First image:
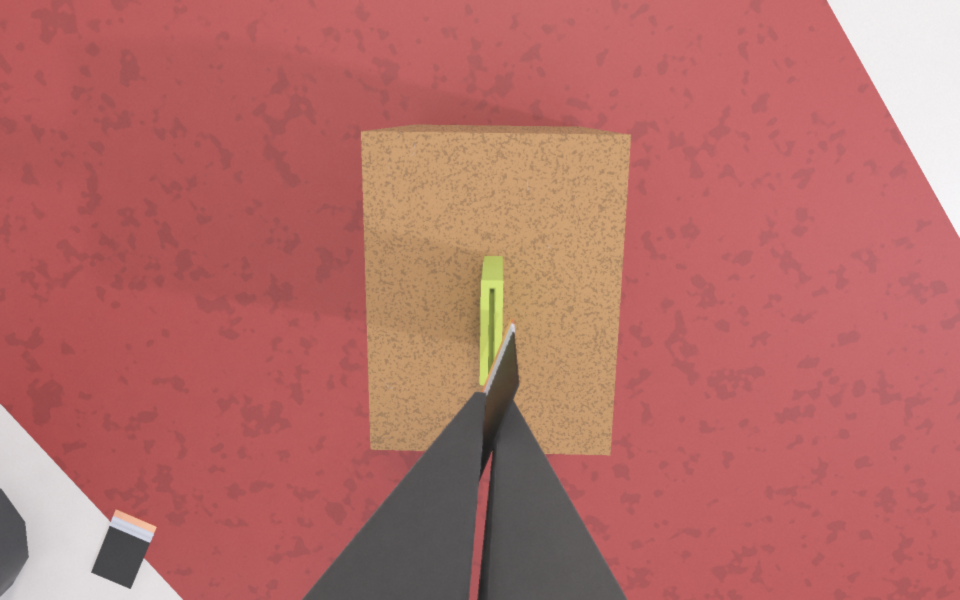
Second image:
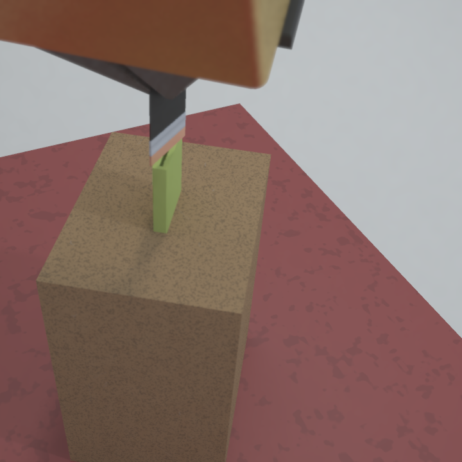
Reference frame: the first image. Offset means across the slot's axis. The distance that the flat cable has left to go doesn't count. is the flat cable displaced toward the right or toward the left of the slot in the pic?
toward the right

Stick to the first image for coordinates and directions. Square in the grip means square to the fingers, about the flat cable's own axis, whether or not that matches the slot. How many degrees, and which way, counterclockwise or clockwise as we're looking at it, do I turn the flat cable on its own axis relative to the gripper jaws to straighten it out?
13 degrees counterclockwise

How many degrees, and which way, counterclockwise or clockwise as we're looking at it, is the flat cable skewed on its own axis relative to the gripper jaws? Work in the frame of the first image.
13 degrees clockwise

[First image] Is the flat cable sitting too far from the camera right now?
Yes

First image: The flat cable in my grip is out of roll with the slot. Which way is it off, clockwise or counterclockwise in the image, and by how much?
Clockwise, by 20°.

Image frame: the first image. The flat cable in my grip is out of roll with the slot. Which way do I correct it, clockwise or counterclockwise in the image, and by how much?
Counterclockwise, by 20°.

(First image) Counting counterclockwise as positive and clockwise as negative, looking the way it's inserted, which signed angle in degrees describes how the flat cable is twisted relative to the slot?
-20°
